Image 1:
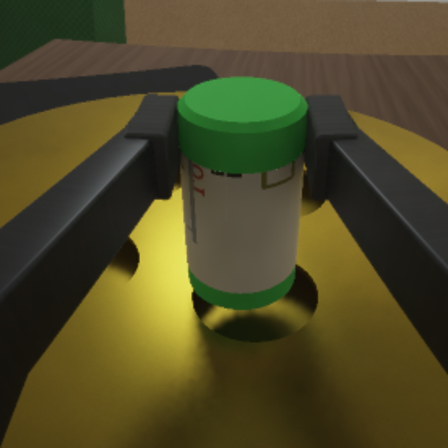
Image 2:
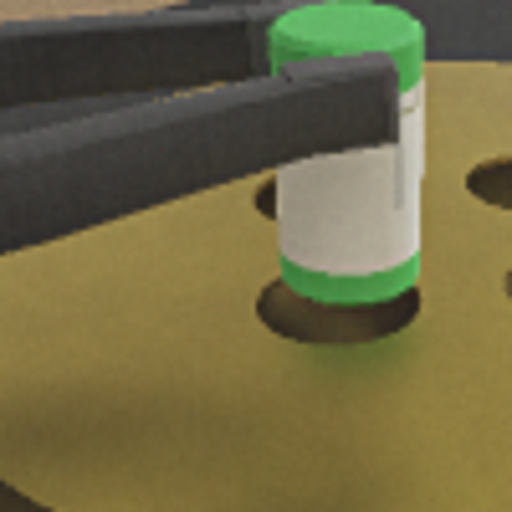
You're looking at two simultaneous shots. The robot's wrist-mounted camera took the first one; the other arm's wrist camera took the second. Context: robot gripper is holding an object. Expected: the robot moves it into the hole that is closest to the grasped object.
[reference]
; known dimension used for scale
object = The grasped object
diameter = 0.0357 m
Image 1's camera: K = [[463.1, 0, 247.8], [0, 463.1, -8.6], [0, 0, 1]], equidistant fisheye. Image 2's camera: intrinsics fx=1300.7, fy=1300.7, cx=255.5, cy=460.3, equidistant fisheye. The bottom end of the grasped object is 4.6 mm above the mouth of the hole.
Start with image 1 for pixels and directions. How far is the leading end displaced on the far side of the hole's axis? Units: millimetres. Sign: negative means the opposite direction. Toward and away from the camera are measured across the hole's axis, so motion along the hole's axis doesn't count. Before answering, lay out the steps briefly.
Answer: Image 1: leading end at [241, 276], hole at [255, 294]
Image 2: leading end at [350, 275], hole at [338, 301]
Let g be the gap along the axis, d the offset away from image 1's camera, and s the offset to the right in image 1
s ≈ -4.6 mm
In image 1 it looks 6.4 mm out along the axis: 0.66 g + 0.75 d + 0.02 s = 6.4
In image 2 it looks 3.3 mm across the axis (right is positive): 0.97 d + 0.23 s = 3.3
Solving: g = 4.7 mm, d = 4.5 mm
Final answer: 4.5
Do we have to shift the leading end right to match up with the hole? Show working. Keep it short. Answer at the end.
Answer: Leading end at [241, 276], hole at [255, 294]
Gap along the axis ≈ 4.6 mm
Pushed straight in, it lands at [241, 284]
Its miss has a component of 13.7 px left
Scale that way ≈ 2.95 px/mm
Offset = 13.7 / 2.95 = 4.6 mm
Final answer: Yes
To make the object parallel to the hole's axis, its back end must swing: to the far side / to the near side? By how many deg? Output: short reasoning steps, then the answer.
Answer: Leading end at [241, 276]
50 mm back along its center line: [242, 154]
If it were straight, that would be at [240, 156]
The difference has a component of 2.0 px to the far side
At about 1.79 px/mm, that's 2.0 / 1.79 = 1.1 mm
Its back end leans asin(1.1 / 50) = 1° that way, so its leading end points to the near side
Final answer: Near side, 1°
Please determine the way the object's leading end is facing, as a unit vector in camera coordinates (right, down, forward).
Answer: [-0.01, 0.99, 0.17]
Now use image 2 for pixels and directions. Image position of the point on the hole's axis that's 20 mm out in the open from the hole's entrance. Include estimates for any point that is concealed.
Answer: [335, 232]
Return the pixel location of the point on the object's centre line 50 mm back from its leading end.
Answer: [346, 93]
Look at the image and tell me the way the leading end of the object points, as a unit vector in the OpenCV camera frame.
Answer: [0.05, 0.79, 0.60]
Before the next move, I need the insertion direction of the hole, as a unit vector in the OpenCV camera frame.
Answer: [0.08, 0.80, 0.60]
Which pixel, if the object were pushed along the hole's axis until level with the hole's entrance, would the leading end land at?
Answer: [350, 290]
